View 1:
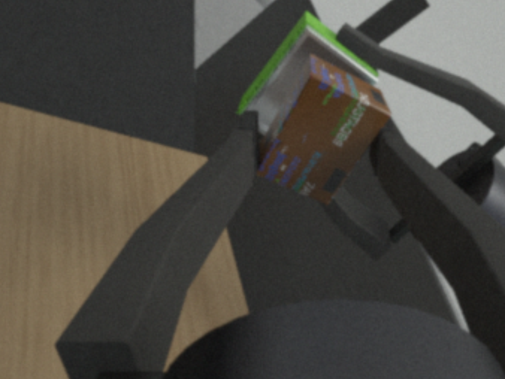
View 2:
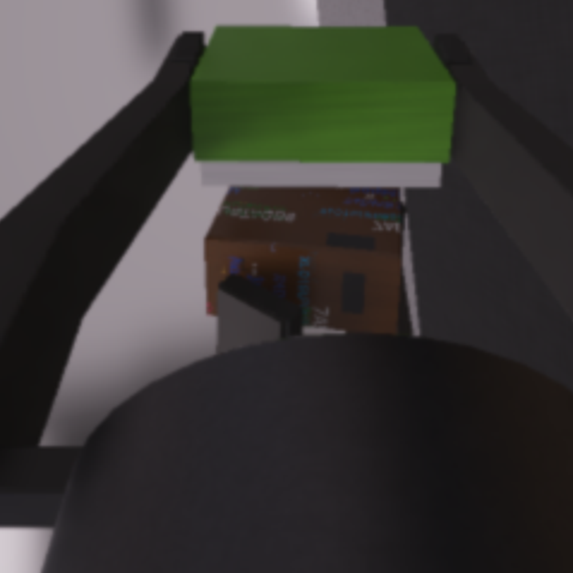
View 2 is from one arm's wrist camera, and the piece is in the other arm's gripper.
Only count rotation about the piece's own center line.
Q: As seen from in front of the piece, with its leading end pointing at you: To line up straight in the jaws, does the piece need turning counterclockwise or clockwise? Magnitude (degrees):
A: 27° clockwise
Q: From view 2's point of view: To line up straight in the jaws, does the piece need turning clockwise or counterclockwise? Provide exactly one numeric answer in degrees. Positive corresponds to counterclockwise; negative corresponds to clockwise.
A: -27
